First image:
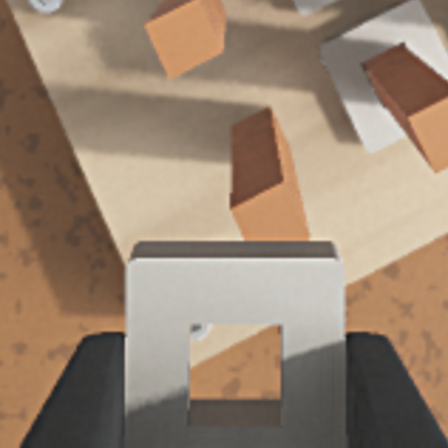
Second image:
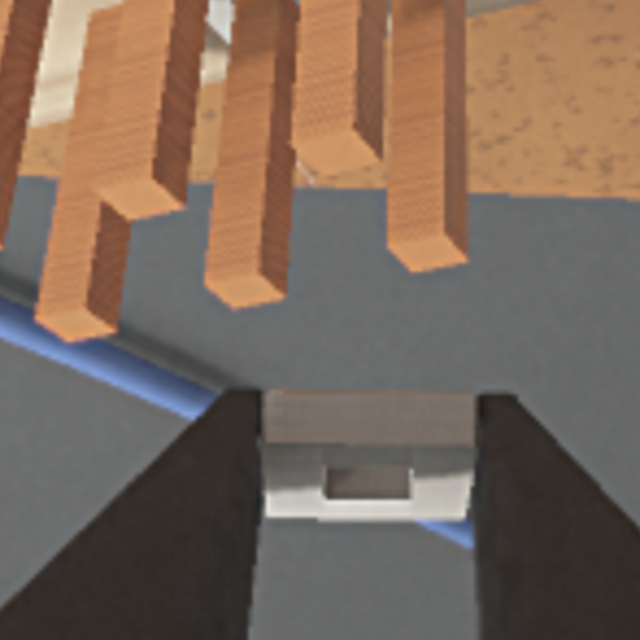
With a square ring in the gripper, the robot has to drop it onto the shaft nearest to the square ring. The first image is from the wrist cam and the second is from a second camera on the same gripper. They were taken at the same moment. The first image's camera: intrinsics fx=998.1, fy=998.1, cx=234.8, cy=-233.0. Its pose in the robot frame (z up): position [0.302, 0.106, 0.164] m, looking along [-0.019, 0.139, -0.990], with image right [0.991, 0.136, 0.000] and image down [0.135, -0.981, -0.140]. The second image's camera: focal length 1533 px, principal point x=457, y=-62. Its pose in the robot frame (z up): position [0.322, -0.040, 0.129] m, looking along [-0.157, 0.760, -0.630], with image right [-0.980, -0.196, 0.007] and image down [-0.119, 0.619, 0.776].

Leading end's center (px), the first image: x=235, y=350
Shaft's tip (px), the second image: x=337, y=153
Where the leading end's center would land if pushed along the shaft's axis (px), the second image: x=377, y=145
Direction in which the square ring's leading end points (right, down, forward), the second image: [-0.01, -0.78, 0.63]
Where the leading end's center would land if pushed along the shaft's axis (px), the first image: x=235, y=239
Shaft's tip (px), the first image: x=270, y=224
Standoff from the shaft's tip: 0.0252 m
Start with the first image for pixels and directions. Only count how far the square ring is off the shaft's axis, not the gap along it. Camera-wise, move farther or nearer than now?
Nearer
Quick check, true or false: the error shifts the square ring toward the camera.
False
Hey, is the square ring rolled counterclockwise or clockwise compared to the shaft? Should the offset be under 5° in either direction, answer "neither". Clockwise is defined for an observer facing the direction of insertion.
Clockwise
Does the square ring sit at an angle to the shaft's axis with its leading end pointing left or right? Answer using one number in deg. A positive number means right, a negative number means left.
0
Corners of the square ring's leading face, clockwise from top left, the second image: x=263, y=386, x=478, y=390, x=464, y=469, x=270, y=465
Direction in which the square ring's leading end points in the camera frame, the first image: [0.00, 0.14, 0.99]
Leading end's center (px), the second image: x=369, y=430
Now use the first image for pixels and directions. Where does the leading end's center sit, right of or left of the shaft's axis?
Left
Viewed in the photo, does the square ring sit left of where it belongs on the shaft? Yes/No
Yes
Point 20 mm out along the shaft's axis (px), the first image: x=279, y=302
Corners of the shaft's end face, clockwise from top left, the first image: x=230, y=209, x=284, y=181, x=311, y=238, x=256, y=267
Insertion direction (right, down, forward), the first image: [0.00, 0.14, 0.99]
